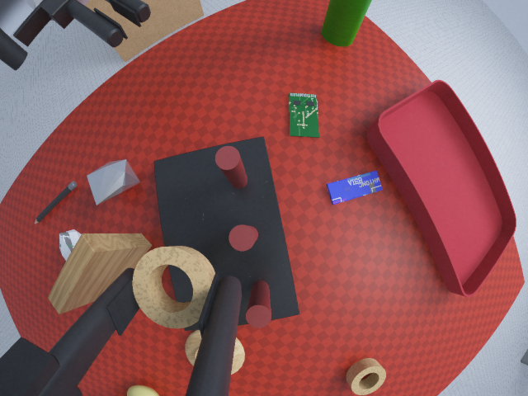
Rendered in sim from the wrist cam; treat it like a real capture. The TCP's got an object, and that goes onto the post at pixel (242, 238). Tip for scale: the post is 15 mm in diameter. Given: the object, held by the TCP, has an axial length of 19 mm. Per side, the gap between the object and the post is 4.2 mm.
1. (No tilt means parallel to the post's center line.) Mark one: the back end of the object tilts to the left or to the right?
right
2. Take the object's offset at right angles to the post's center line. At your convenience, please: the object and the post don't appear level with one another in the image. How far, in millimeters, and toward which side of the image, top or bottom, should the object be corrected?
Toward the top, 24.6 mm
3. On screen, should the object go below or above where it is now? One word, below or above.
above
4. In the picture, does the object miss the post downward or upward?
It misses downward in the picture.
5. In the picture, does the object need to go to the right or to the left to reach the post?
It needs to go to the right.
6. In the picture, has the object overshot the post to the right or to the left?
It has overshot to the left.
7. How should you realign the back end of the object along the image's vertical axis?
Tilt it down
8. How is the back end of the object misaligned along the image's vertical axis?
Tilted up
